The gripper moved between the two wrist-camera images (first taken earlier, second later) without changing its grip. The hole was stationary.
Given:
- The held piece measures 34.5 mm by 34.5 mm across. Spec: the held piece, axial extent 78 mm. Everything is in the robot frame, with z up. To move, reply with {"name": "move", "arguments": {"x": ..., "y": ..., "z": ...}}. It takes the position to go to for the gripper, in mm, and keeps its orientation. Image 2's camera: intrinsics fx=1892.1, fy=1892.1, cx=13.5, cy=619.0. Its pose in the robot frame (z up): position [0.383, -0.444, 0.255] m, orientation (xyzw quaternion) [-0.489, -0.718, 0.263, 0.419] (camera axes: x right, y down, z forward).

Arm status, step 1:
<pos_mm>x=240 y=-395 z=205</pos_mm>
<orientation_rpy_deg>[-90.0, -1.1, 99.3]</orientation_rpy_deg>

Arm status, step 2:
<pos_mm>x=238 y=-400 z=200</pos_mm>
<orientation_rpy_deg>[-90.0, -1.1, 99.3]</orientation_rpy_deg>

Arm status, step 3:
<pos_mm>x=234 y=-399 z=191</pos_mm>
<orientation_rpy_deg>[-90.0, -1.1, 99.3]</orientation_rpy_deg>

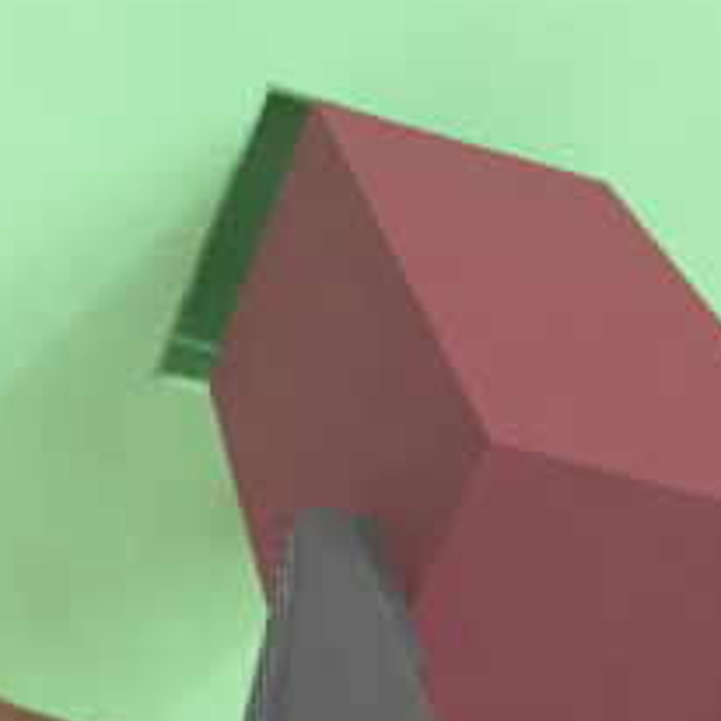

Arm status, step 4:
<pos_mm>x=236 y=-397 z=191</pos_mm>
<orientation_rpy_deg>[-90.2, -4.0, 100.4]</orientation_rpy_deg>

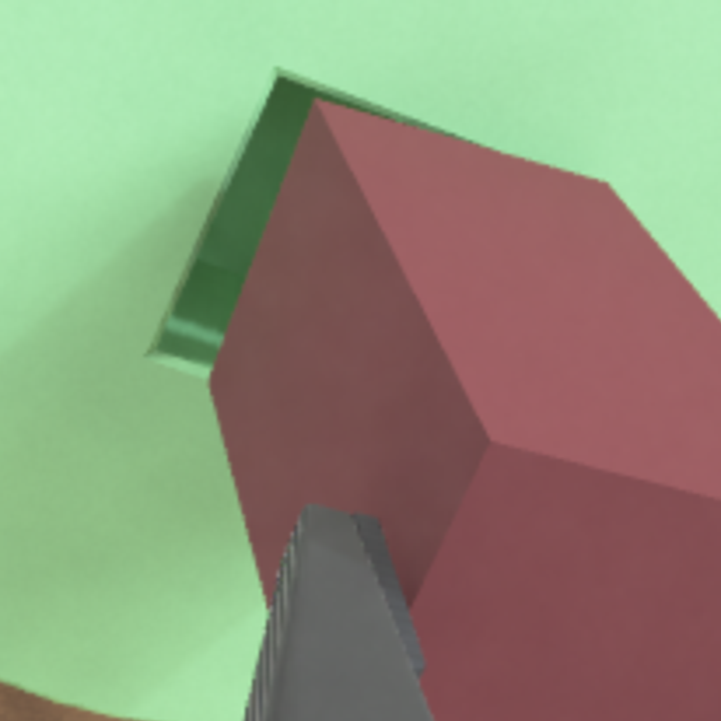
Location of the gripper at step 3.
x=234 y=-399 z=191

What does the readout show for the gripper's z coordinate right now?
191

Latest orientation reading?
[-90.2, -4.0, 100.4]
